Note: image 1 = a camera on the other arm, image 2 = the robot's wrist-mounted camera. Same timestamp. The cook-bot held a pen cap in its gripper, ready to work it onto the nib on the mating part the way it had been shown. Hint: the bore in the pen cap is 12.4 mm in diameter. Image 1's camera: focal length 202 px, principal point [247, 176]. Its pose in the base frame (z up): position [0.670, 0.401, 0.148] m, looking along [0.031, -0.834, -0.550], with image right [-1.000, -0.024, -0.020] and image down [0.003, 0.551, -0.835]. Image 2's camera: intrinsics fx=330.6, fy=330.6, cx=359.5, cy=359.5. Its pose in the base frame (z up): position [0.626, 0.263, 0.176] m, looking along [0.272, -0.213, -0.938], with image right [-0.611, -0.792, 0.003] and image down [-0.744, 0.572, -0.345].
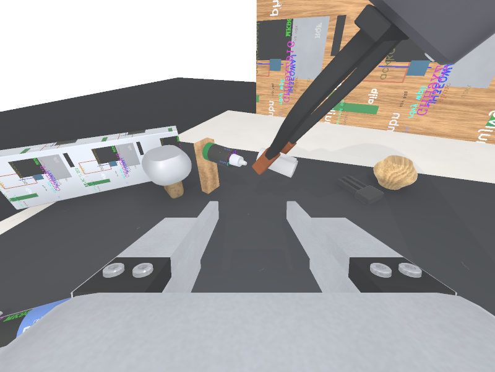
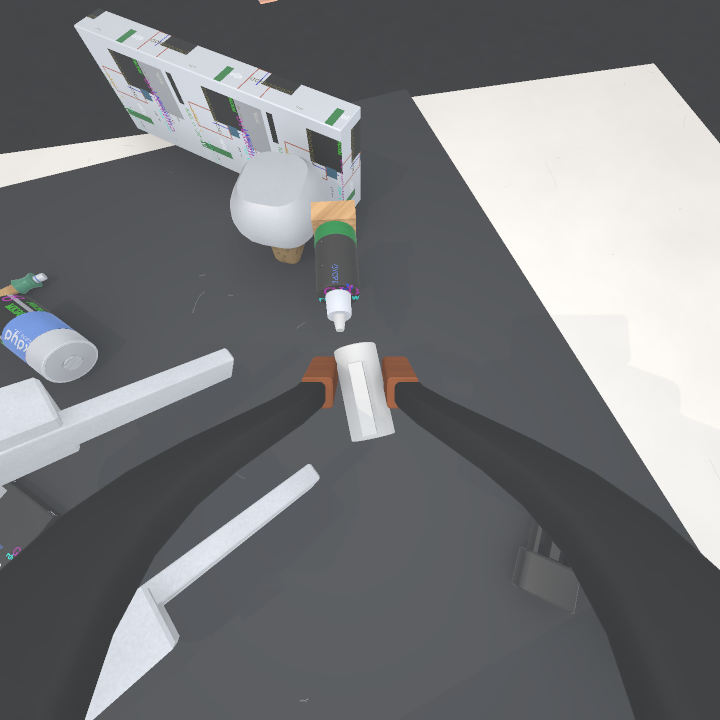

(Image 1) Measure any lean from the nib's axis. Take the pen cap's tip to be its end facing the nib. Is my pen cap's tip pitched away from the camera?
No.
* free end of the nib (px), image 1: [246, 163]
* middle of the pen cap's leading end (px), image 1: [259, 155]
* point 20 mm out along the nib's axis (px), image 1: [264, 169]
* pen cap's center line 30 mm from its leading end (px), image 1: [290, 167]
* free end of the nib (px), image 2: [340, 330]
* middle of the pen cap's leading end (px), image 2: [354, 347]
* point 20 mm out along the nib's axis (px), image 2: [342, 376]
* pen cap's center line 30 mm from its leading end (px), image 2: [371, 427]
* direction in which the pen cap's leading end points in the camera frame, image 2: [-0.21, -0.97, 0.16]
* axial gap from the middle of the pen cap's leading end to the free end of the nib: 12.2 mm
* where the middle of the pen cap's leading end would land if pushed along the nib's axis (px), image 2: [352, 318]
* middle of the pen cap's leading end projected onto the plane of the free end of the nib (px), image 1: [249, 152]
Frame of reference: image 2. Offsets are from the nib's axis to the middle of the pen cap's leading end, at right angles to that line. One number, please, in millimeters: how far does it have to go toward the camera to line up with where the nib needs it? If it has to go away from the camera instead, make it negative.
-9.7 mm
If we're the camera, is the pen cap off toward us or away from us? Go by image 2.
toward us
